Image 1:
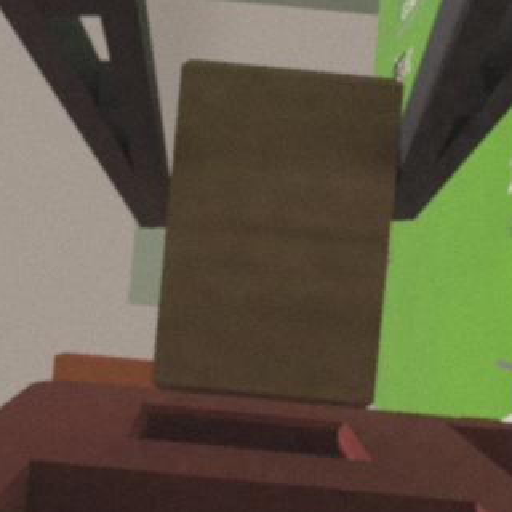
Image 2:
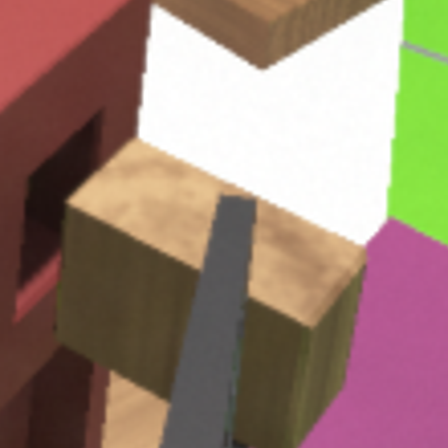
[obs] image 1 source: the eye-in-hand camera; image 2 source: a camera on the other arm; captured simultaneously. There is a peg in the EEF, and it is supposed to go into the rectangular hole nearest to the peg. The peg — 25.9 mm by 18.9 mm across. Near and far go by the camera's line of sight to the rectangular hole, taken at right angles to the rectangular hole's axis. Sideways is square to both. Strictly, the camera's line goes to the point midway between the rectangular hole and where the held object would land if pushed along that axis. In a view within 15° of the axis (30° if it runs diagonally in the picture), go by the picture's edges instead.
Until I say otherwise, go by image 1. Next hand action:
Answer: Shift the peg 1 mm to the left. Then slide it straight in.
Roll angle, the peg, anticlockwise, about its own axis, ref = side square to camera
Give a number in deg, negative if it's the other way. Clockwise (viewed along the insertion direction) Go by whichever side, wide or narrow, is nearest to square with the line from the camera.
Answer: 3.4
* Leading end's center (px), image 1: (258, 387)
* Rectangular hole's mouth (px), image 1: (246, 429)
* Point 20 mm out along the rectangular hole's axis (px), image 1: (261, 271)
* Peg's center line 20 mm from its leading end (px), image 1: (273, 229)
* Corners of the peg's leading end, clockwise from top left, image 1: (168, 368), (343, 384), (363, 409), (159, 389)
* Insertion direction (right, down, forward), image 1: [-0.10, 1.00, 0.00]
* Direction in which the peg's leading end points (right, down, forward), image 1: [-0.10, 1.00, 0.00]
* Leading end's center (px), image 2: (90, 235)
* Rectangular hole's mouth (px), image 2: (59, 214)
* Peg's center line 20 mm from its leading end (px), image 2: (209, 296)
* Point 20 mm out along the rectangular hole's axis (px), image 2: (176, 274)
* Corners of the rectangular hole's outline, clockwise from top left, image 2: (30, 178), (101, 113), (86, 247), (18, 316)
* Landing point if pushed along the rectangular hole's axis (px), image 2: (60, 219)
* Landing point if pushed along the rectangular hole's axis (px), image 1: (254, 429)
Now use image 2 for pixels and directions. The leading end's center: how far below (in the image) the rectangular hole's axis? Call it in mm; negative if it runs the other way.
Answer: 1
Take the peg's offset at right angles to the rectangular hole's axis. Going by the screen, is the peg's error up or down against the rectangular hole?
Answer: The error is down on the screen.
